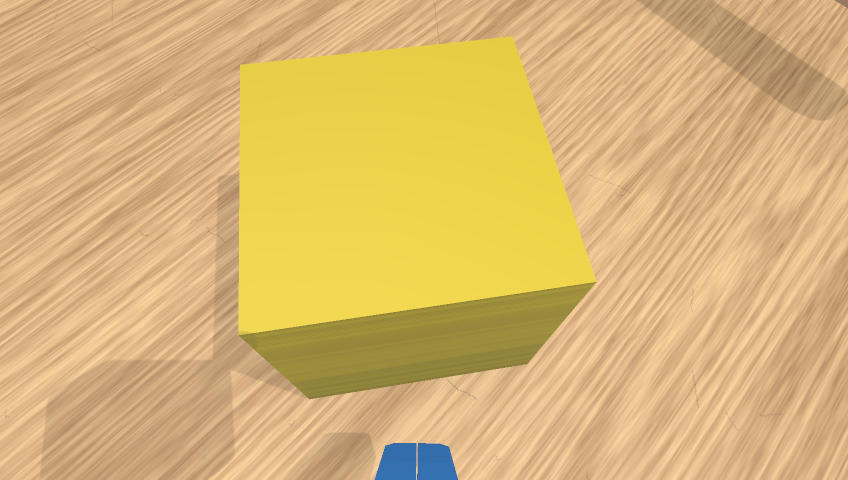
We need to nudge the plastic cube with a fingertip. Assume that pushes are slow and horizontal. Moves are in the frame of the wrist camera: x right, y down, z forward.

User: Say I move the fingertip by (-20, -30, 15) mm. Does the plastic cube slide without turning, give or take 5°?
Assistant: No.
